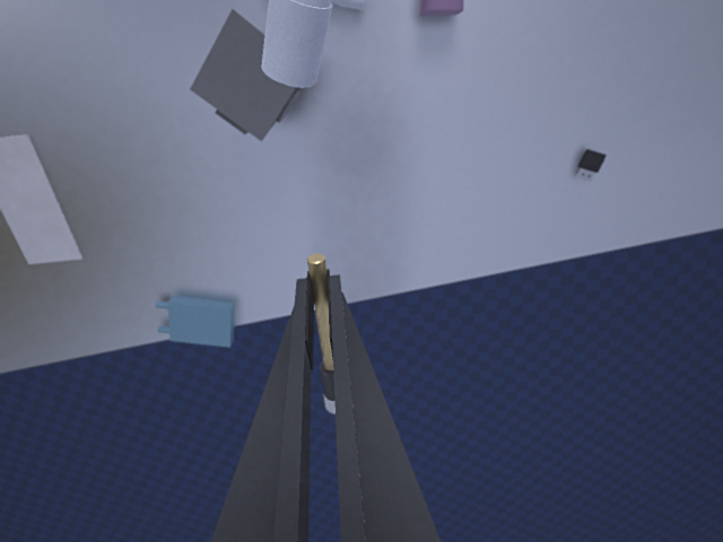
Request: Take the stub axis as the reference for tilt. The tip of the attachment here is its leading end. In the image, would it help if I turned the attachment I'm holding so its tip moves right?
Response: Yes

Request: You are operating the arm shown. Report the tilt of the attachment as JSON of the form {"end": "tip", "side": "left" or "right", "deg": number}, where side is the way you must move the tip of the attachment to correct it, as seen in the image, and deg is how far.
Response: {"end": "tip", "side": "right", "deg": 18}

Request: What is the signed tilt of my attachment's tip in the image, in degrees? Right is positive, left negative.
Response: -18°

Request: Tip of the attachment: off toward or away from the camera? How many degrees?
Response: Away, 17°

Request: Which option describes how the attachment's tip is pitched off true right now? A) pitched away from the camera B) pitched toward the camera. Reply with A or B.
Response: A

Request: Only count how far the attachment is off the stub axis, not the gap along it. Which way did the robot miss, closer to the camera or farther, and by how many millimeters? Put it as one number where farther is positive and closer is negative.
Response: +1.9 mm
